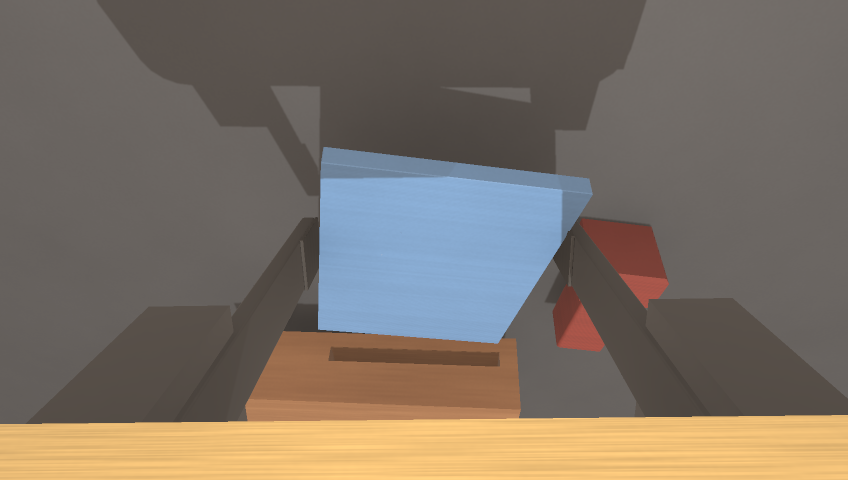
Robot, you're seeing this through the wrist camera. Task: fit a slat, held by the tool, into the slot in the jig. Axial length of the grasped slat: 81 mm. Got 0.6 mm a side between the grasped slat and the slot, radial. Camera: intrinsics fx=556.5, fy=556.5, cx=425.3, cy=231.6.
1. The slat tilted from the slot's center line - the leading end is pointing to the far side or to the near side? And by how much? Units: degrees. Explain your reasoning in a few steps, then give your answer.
Leading end at [409, 330]
50 mm back along its center line: [436, 248]
If it were straight, that would be at [402, 230]
The difference has a component of 17.5 px to the near side
At about 2.77 px/mm, that's 17.5 / 2.77 = 6.3 mm
Its tail end leans asin(6.3 / 50) = 7° that way, so its leading end points to the far side
So: 7 degrees to the far side

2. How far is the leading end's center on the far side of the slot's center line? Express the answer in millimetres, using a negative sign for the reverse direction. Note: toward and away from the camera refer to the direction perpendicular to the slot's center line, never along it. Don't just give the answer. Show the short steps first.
Leading end at [409, 330], slot at [414, 356]
Gap along the axis ≈ 18.7 mm
Pushed straight in, it lands at [412, 358]
Its miss has a component of 1.7 px to the near side
Scale that way ≈ 2.44 px/mm
Offset = 1.7 / 2.44 = 0.7 mm
So: -0.7

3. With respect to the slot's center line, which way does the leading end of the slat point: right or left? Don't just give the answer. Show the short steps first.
Leading end at [409, 330]
50 mm back along its center line: [436, 248]
If it were straight, that would be at [402, 230]
The difference has a component of 32.2 px right
At about 3.7 px/mm, that's 32.2 / 3.7 = 8.7 mm
Its tail end leans asin(8.7 / 50) = 10° that way, so its leading end points left
So: left

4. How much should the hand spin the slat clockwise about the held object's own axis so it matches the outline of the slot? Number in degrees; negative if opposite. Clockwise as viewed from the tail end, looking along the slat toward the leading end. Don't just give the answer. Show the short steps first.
Across its leading end, its midline runs from [318, 323] to [497, 337]
Matched to the slot, that would run from [319, 318] to [497, 341]
So it's rolled about 3° counterclockwise
So: 3

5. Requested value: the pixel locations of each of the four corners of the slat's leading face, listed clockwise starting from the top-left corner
[319, 316], [496, 330], [497, 343], [317, 329]

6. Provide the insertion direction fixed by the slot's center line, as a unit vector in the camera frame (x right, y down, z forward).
[0.02, 0.67, 0.74]

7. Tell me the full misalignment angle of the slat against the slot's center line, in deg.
12
